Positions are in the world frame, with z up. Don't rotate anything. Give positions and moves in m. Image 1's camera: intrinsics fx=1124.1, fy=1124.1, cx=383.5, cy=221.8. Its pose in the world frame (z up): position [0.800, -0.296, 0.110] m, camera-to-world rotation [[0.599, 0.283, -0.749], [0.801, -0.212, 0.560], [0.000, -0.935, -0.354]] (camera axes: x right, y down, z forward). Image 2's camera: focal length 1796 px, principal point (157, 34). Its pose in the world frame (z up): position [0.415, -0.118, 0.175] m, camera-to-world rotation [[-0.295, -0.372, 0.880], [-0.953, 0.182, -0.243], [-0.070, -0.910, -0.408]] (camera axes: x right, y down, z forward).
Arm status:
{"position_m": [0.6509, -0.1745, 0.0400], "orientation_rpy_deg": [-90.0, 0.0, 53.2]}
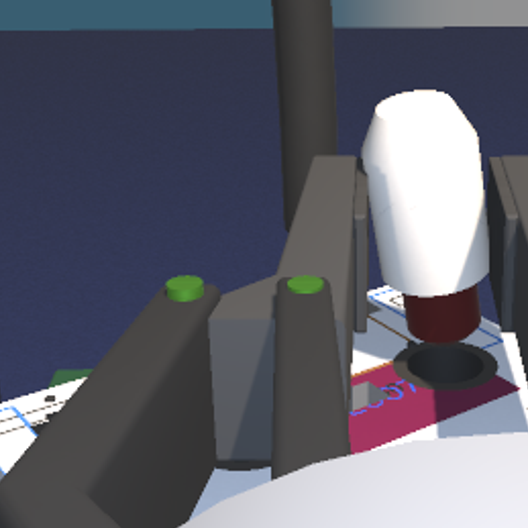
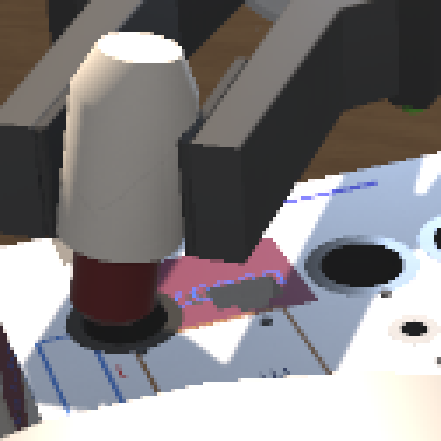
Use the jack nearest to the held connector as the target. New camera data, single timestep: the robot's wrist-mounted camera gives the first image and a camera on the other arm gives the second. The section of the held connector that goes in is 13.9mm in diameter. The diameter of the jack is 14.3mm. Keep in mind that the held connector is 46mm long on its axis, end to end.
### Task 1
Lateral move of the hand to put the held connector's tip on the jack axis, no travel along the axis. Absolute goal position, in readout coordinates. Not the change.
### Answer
[0.6545, -0.1775, 0.0400]
